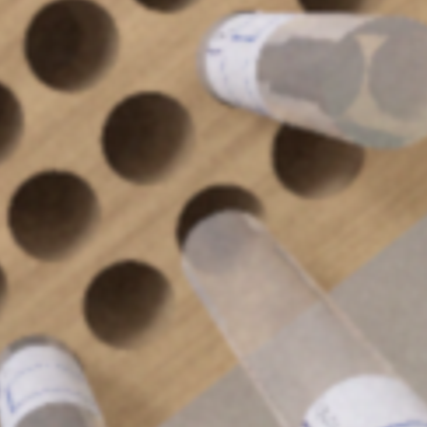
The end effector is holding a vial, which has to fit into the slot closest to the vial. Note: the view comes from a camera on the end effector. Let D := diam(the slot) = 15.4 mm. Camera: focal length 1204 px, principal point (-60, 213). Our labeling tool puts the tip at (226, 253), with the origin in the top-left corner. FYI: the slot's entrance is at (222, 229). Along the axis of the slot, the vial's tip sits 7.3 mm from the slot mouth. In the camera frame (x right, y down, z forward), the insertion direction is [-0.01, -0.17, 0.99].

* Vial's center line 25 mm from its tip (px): (278, 321)
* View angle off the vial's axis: 28 degrees
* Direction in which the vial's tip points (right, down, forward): [-0.06, -0.34, 0.94]
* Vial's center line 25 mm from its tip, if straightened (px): (271, 290)
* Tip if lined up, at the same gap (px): (234, 238)
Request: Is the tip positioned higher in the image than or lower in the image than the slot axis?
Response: Lower
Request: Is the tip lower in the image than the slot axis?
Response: Yes
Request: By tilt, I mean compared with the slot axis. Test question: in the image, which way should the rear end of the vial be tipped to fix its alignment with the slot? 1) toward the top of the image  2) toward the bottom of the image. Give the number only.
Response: 1
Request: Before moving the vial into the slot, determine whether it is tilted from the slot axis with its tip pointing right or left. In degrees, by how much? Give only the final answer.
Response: 3 degrees left
